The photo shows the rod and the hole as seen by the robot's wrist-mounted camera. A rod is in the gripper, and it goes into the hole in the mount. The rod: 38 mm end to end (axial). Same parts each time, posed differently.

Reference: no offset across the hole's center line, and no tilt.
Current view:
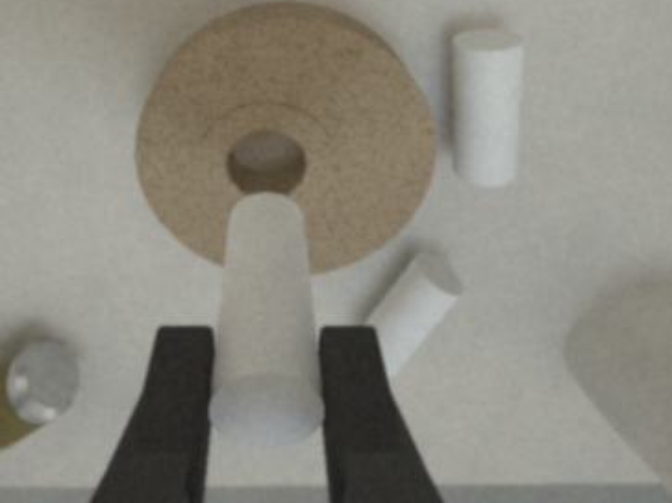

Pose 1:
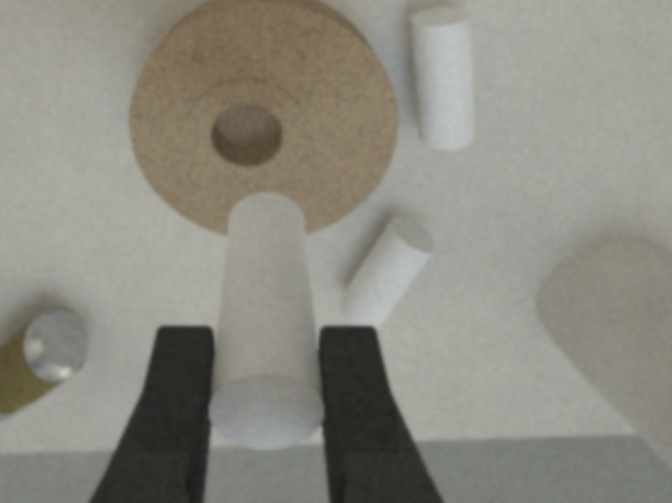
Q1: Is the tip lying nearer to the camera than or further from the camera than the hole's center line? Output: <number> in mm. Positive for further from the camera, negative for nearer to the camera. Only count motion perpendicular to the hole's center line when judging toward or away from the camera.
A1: -0.8
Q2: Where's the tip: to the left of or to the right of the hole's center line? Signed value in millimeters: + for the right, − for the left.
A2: +5.4
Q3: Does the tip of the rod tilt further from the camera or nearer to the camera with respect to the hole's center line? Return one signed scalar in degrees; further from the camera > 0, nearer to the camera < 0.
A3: 0
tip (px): [266, 223]
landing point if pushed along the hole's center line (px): [266, 135]

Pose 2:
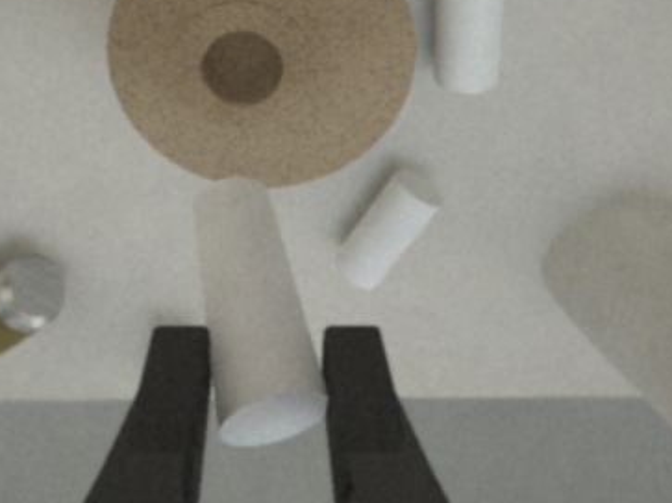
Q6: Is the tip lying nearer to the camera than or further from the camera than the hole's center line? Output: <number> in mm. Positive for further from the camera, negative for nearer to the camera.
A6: +15.2
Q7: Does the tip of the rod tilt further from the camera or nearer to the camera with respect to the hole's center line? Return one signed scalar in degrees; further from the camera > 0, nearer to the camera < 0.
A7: -7
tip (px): [231, 204]
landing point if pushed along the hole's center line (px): [239, 122]
